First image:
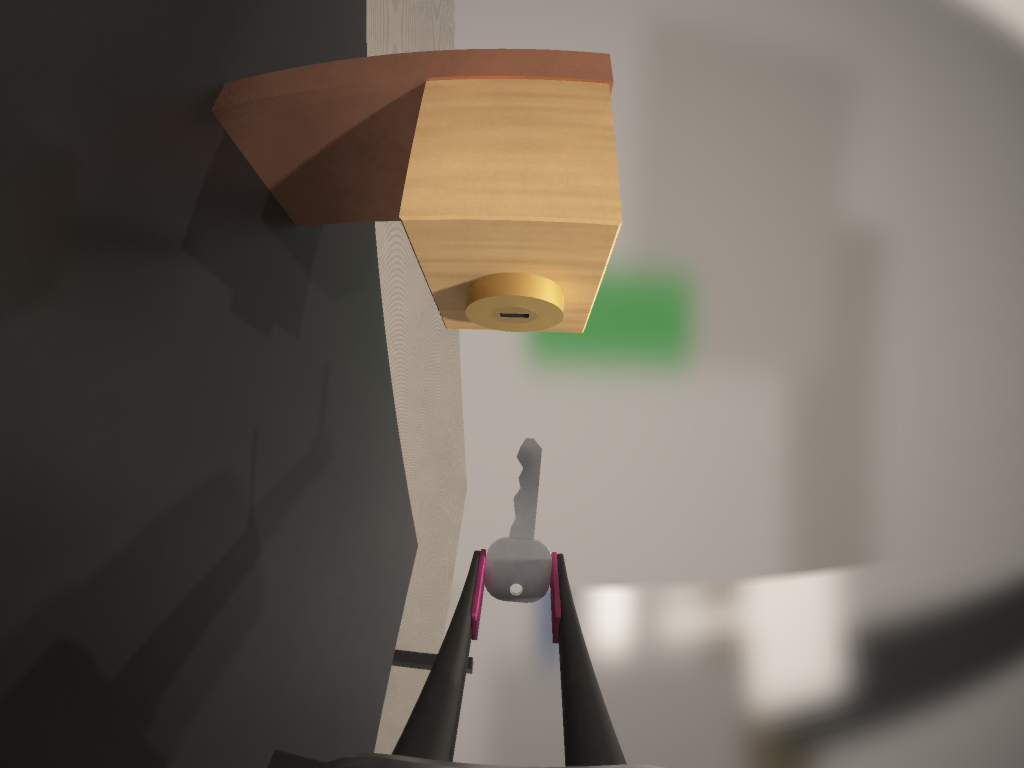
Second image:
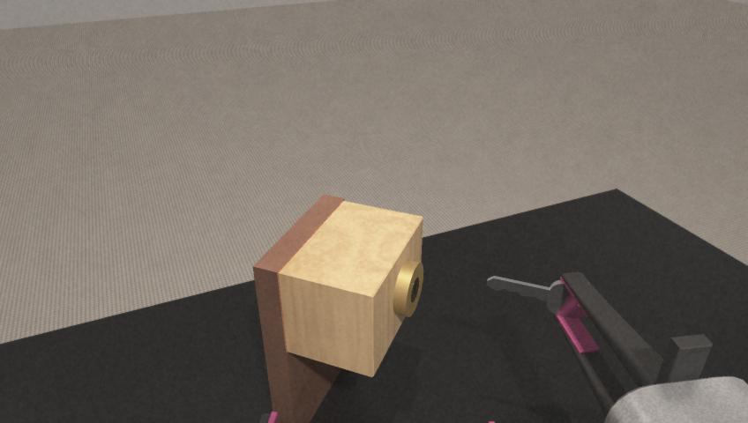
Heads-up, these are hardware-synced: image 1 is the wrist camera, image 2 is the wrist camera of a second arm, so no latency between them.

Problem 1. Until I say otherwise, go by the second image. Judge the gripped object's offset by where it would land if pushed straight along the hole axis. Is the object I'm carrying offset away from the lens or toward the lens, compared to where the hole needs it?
It's offset away from the lens.
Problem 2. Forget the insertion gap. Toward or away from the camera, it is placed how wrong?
Too far away from the camera
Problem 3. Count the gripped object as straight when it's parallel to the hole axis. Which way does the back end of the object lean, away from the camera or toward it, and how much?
Away from the camera, 6 degrees.
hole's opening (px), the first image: (514, 315)
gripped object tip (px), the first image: (530, 438)
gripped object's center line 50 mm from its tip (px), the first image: (515, 594)
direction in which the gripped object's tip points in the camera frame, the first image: [0.09, -0.98, 0.15]
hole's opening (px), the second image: (415, 289)
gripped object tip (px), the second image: (487, 281)
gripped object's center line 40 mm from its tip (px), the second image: (565, 298)
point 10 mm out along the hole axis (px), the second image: (433, 294)
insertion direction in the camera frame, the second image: [-0.93, -0.19, 0.32]
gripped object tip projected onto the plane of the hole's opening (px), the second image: (423, 267)
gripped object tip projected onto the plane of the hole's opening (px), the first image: (533, 330)
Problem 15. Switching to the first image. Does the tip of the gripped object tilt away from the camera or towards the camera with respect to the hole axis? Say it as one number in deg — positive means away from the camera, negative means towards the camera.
-5
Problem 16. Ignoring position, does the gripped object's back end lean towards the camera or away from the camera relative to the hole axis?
away
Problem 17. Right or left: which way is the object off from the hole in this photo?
It's off to the right.
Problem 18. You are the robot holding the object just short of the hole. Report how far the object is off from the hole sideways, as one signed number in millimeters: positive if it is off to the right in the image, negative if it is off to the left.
+6.1 mm
